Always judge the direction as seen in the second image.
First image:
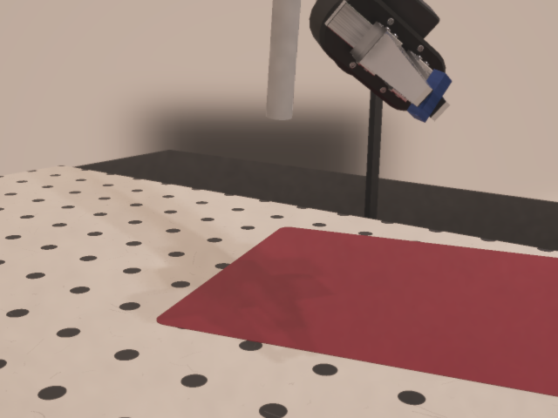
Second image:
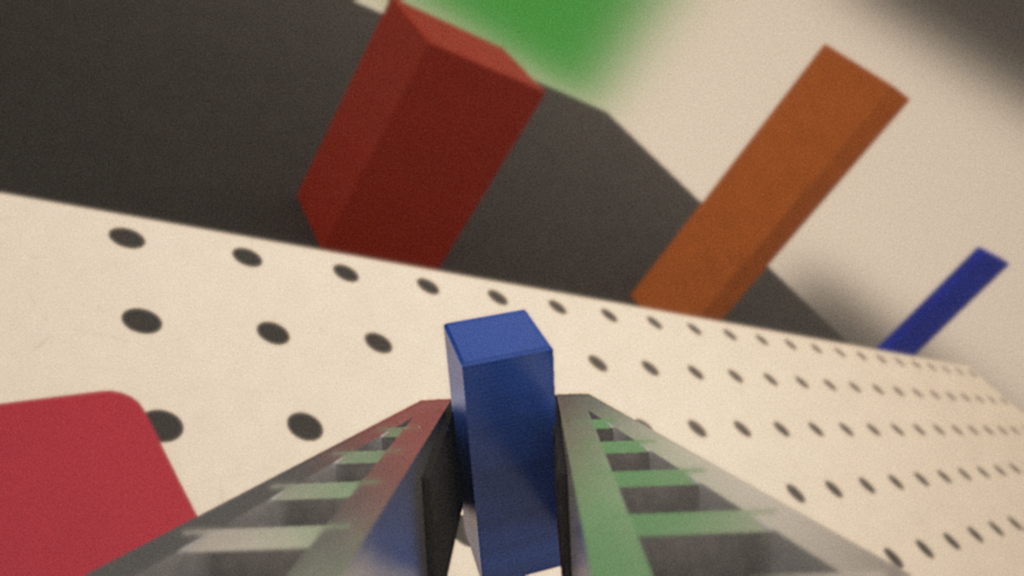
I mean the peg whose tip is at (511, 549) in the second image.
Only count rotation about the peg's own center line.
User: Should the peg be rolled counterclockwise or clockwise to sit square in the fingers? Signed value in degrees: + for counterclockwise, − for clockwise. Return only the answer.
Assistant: -17
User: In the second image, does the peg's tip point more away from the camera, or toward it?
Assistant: away
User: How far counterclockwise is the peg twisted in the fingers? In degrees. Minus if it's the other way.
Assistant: 17
